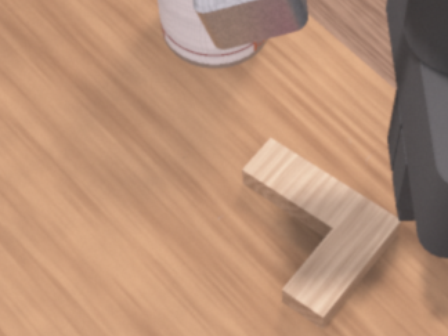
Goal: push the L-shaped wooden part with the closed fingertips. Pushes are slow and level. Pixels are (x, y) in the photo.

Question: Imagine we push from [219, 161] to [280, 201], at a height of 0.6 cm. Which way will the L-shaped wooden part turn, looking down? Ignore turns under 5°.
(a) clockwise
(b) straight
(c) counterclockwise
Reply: b
